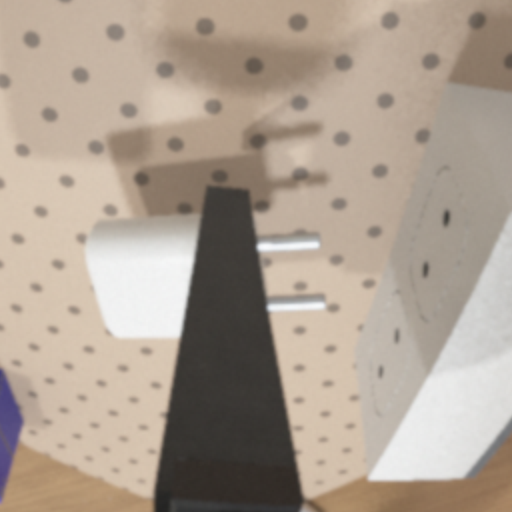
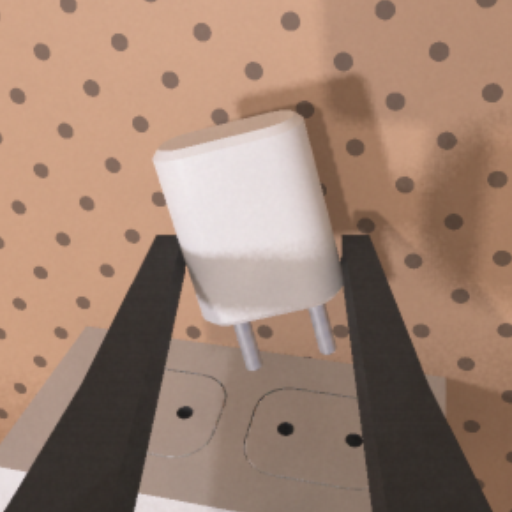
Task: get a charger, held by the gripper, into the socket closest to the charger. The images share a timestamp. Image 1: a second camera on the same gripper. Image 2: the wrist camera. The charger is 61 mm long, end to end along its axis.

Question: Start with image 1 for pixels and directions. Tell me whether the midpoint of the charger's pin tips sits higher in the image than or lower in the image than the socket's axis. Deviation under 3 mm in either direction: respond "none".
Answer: Lower
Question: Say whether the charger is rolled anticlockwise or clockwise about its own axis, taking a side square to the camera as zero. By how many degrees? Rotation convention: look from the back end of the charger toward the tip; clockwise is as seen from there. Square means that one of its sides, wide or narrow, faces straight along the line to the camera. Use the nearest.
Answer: Clockwise, 33°
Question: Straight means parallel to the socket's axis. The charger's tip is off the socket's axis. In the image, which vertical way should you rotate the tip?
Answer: Down
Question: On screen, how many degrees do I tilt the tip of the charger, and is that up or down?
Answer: 9°, down
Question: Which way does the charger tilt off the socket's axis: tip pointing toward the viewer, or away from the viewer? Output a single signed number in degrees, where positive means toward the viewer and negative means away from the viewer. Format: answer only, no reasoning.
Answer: +14
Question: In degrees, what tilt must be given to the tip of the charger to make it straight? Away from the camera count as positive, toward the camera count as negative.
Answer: +14°
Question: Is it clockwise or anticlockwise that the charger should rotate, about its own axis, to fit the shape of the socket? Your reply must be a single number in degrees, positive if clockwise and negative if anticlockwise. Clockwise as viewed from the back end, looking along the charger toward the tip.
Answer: +12
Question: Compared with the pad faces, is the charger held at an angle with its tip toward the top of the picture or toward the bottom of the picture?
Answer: Up
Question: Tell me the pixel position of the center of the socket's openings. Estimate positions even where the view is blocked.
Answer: (435, 244)
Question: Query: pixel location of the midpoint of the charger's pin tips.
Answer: (323, 271)
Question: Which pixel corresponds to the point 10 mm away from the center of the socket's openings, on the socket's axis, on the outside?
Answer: (401, 242)
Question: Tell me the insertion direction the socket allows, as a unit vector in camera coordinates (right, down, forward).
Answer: [0.99, 0.11, 0.03]
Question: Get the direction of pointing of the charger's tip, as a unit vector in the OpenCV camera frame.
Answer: [0.98, -0.07, -0.19]
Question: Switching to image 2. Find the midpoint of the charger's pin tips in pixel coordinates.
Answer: (291, 358)
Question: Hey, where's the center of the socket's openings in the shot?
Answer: (319, 434)
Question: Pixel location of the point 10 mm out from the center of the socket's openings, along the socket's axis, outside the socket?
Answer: (320, 406)
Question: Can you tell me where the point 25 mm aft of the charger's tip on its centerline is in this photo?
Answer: (266, 270)
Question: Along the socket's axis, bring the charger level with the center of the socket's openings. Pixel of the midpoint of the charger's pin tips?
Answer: (290, 449)
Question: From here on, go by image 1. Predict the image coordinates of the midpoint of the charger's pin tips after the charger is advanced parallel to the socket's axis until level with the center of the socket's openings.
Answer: (433, 279)
